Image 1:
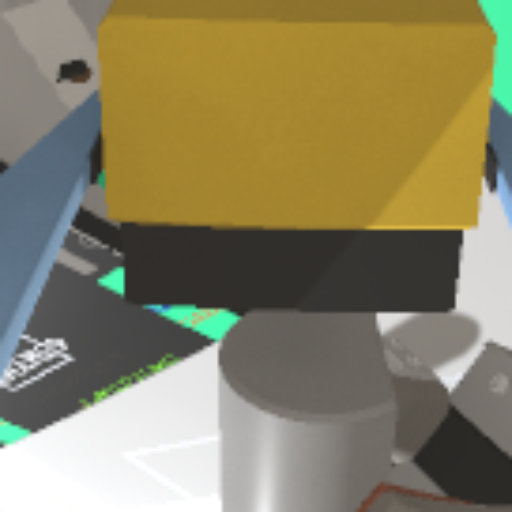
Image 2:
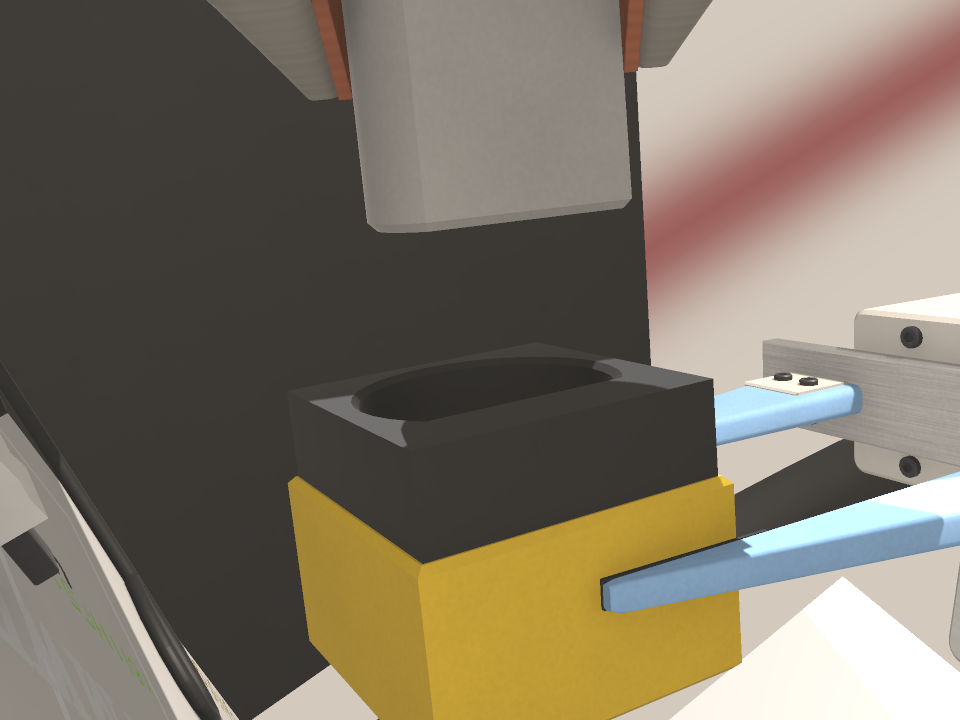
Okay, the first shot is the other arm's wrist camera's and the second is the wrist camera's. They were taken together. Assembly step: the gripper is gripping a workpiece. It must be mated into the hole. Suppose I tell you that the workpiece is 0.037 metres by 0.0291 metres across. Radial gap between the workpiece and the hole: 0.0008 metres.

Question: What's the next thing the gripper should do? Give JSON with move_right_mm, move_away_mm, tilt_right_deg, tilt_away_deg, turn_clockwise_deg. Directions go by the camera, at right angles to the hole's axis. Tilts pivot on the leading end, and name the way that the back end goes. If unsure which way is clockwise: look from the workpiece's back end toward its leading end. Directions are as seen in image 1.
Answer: {"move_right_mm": -6.3, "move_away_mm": 1.2, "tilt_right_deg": 0, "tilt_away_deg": 0, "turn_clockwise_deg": -5}
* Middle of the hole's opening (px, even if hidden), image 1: x=292, y=227
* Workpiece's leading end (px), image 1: x=325, y=349
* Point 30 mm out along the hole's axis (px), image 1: x=288, y=366
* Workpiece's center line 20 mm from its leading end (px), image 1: x=320, y=430
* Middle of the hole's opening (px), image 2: x=486, y=385
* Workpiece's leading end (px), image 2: x=499, y=218
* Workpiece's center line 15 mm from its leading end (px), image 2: x=490, y=109
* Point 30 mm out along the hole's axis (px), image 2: x=467, y=183
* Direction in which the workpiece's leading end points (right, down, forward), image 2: [0.09, 0.98, 0.19]
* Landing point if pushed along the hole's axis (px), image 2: x=515, y=389
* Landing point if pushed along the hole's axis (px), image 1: x=330, y=232
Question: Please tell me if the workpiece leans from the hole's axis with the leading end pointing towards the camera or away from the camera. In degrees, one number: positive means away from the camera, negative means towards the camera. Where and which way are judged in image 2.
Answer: 0
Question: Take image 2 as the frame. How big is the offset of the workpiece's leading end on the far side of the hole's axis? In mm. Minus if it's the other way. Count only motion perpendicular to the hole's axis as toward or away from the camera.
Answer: -4.9
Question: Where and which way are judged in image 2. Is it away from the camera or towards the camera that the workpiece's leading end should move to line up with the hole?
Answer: Away
